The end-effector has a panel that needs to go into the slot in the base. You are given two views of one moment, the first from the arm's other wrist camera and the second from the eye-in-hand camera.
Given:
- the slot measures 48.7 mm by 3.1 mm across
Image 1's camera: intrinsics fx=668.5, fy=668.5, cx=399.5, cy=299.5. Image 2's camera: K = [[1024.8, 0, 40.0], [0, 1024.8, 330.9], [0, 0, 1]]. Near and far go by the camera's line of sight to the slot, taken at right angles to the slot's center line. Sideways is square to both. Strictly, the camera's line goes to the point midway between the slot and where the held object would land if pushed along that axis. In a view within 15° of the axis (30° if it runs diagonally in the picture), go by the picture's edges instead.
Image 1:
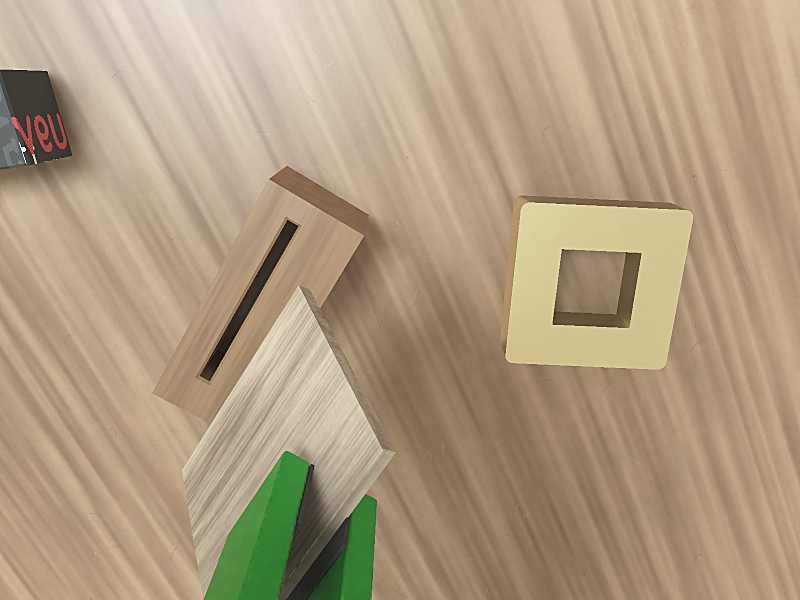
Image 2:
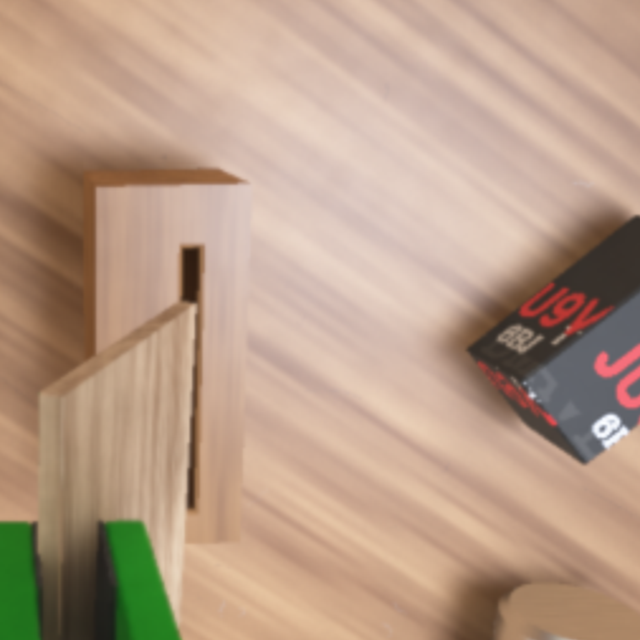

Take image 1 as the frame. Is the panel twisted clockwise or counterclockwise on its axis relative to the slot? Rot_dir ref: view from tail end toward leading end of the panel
clockwise
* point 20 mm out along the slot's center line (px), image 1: (227, 332)
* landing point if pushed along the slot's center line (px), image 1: (276, 319)
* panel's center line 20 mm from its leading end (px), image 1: (264, 451)
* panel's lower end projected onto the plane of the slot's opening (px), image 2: (142, 388)
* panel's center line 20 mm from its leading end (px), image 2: (132, 524)
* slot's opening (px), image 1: (246, 304)
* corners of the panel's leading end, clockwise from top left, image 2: (177, 301), (196, 303), (180, 626), (163, 622)
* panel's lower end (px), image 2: (179, 470)
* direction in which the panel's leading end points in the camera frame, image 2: [0.41, -0.22, 0.89]
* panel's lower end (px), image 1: (243, 383)

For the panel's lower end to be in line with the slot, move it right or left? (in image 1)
left

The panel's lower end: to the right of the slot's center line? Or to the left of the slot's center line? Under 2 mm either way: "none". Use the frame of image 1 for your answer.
right
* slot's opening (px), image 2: (189, 384)
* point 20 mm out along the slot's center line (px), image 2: (212, 422)

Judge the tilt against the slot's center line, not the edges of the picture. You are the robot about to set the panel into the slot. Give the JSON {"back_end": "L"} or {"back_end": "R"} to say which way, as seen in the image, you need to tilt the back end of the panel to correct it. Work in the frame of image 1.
{"back_end": "L"}
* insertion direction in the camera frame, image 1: [0.00, -0.31, 0.95]
